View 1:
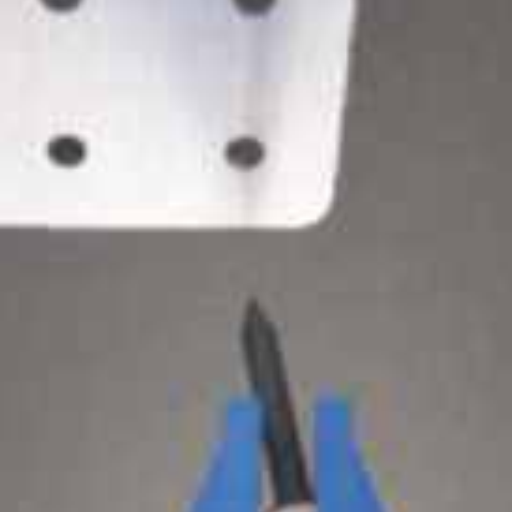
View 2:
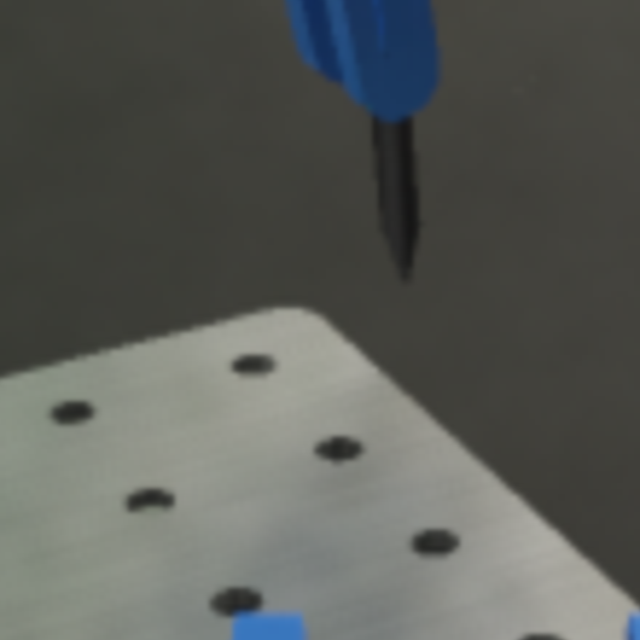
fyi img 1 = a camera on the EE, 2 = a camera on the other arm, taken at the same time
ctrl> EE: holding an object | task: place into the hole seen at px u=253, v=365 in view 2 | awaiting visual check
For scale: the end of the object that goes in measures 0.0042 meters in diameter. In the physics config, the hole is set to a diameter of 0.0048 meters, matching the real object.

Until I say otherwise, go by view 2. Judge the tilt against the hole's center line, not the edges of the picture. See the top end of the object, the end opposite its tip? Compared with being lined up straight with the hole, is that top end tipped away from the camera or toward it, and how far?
Away from the camera, 4 degrees.
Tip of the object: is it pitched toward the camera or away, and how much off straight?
Toward, 4°
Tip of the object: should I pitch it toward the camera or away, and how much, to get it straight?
Away, 4°
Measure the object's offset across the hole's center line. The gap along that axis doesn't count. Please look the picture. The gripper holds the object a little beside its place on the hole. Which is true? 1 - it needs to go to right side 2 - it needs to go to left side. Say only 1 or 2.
2
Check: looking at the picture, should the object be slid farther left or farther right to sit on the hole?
Farther left
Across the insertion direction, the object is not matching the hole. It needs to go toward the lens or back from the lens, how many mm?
Toward the lens, 9 mm.
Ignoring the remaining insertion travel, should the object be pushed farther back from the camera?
No.
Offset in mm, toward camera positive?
-9 mm
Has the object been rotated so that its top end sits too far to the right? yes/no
no
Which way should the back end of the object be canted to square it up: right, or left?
It should be canted right.
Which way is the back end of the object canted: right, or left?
It's canted left.
